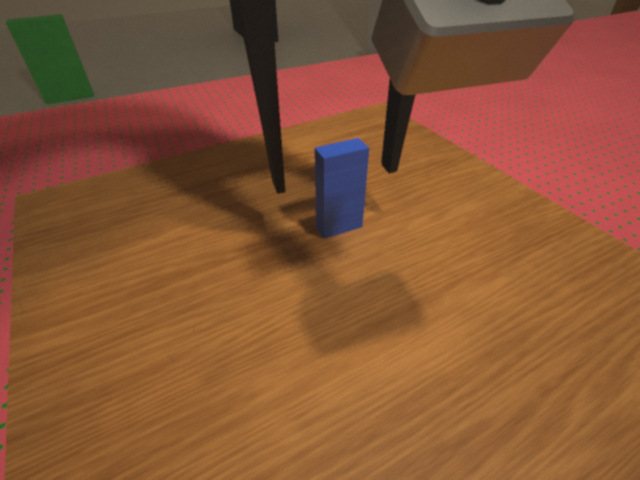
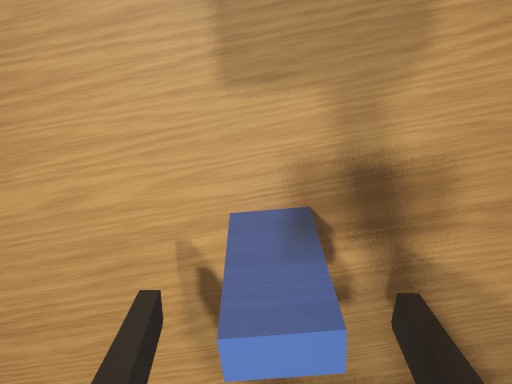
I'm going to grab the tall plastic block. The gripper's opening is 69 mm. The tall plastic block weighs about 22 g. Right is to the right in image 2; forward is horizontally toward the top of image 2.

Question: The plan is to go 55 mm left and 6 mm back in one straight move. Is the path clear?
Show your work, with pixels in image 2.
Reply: Path of the gripper's tip: [278, 306] to [95, 323]
Height above the table: 36 mm to 36 mm
After 21 mm, a finger hits the tall plastic block at [326, 301].
Answer: No
